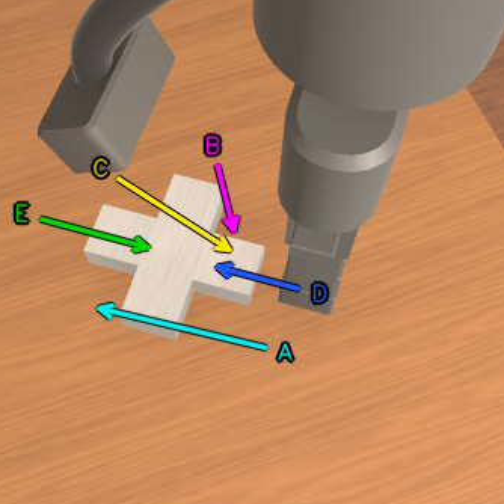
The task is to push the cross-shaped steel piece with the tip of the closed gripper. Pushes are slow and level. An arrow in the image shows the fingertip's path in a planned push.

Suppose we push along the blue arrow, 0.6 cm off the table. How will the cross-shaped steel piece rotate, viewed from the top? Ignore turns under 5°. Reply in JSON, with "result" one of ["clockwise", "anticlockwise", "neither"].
{"result": "neither"}
